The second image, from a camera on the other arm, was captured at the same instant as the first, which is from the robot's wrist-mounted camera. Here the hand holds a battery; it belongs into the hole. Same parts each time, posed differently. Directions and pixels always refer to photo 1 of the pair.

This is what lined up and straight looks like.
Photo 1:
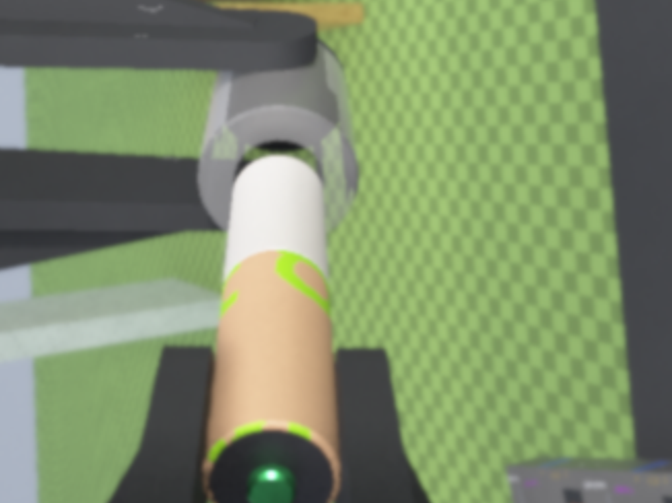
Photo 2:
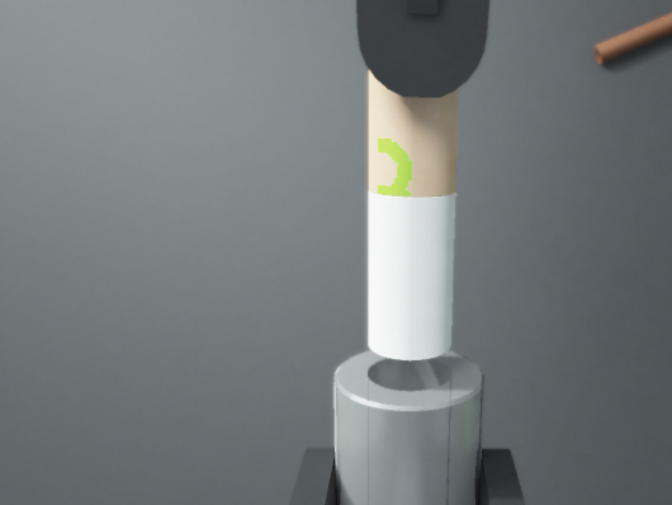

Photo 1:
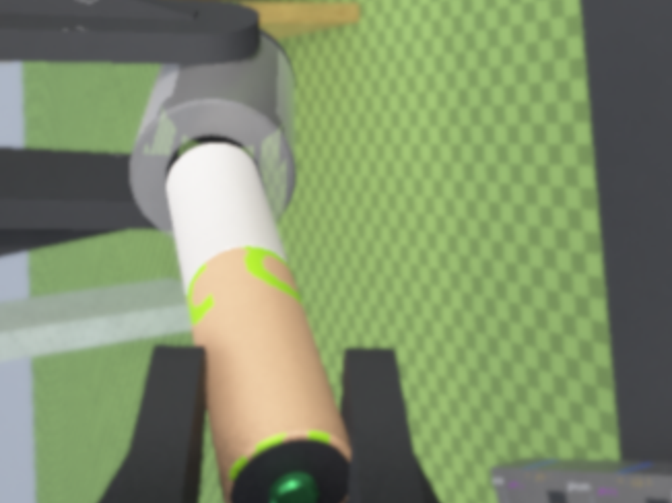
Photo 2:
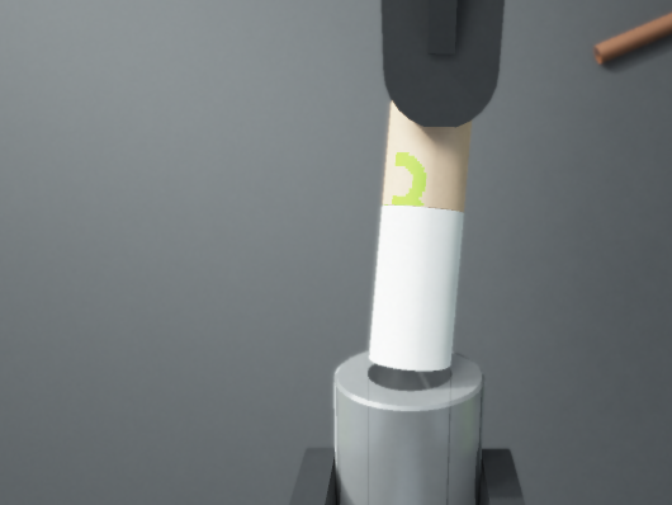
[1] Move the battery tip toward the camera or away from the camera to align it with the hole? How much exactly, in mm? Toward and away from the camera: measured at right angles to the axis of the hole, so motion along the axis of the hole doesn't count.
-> 0 mm

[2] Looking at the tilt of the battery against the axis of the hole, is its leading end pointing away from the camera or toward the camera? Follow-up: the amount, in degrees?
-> Toward, 2°
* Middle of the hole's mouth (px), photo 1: (212, 177)
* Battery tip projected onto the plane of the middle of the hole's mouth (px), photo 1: (213, 177)
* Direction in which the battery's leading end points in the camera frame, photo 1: [-0.22, -0.37, 0.90]

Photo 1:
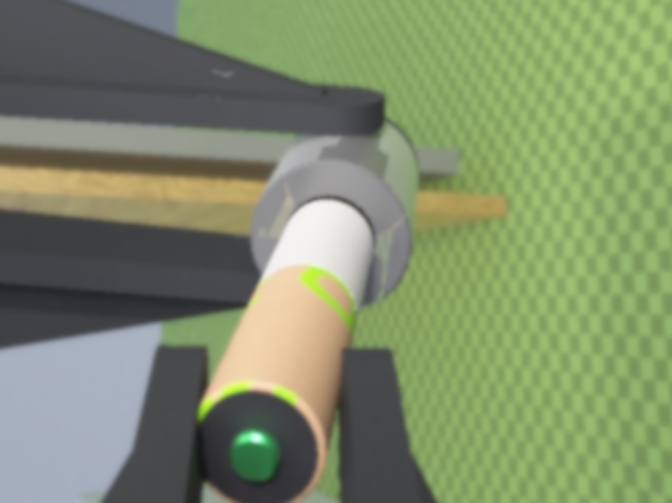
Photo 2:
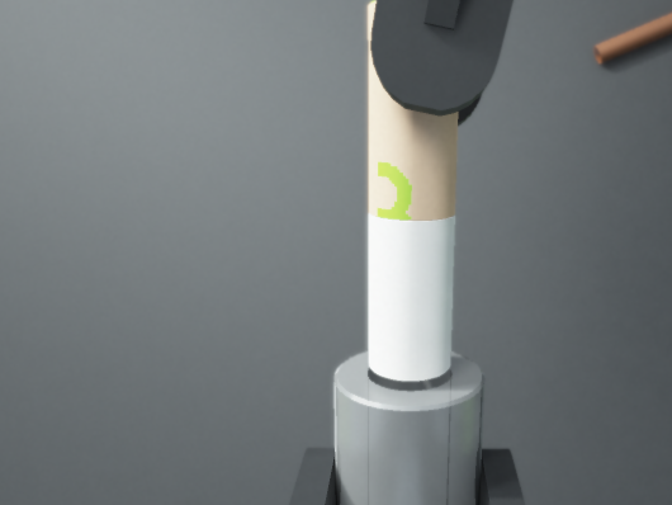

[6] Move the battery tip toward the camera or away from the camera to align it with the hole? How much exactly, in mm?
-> 0 mm
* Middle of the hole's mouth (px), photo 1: (329, 239)
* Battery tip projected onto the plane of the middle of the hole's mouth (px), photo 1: (329, 239)
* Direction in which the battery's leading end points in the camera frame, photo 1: [0.14, -0.13, 0.98]
